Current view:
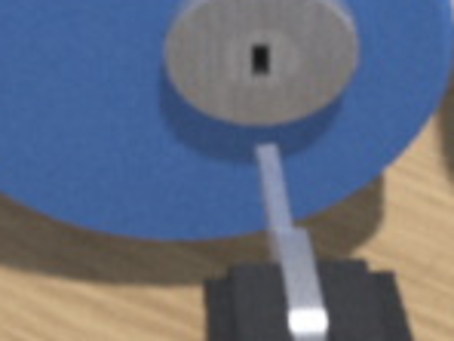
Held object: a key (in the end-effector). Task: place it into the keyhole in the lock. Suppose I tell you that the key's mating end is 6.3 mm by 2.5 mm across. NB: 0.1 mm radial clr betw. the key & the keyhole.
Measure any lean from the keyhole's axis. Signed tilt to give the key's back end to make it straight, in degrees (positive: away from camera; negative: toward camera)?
+10°
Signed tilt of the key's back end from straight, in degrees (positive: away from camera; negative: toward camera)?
-10°
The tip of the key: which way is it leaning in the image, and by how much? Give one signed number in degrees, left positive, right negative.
5°
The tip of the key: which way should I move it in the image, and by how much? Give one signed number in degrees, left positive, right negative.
-5°
